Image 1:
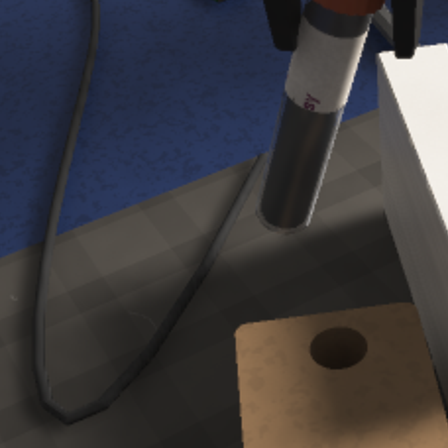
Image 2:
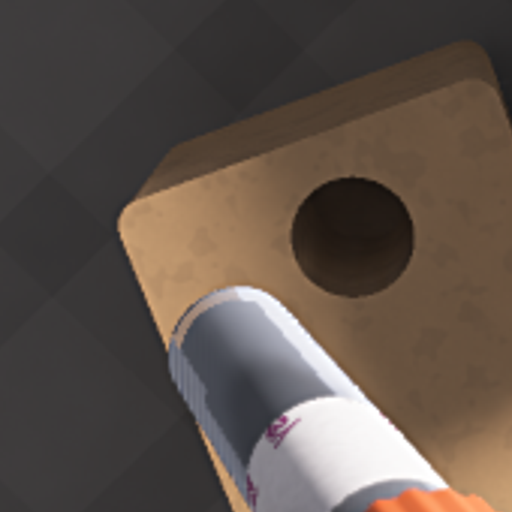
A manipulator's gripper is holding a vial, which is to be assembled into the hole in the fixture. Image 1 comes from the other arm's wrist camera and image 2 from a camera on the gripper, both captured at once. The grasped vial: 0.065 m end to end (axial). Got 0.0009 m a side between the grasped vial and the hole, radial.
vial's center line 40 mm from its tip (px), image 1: (325, 57)
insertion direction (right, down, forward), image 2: [-0.02, -0.17, 0.98]
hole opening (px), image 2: (352, 237)
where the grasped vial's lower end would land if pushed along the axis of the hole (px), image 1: (299, 346)
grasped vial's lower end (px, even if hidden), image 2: (231, 348)
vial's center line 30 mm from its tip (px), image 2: (318, 466)
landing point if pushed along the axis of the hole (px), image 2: (268, 246)
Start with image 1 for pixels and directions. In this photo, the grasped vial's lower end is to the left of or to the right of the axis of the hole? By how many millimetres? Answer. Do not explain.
left, 8.9 mm
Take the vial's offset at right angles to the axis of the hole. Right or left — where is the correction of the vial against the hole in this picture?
Right
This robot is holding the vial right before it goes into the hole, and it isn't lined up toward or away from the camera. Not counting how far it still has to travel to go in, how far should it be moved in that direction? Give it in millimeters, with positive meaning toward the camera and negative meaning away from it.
+1.9 mm
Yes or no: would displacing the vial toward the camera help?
Yes
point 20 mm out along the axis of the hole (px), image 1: (332, 283)
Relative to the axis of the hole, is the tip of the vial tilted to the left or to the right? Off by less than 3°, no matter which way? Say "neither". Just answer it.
left
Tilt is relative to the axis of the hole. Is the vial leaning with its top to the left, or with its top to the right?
Top to the right
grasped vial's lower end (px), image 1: (282, 216)
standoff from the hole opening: 38.5 mm
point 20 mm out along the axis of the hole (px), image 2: (344, 283)
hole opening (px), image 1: (338, 347)
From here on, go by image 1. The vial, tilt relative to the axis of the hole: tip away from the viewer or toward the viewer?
away
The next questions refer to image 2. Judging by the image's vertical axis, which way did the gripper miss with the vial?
Down
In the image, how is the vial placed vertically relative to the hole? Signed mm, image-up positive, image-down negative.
-1.0 mm
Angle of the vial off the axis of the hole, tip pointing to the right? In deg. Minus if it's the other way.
-18
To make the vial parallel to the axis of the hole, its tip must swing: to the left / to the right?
right
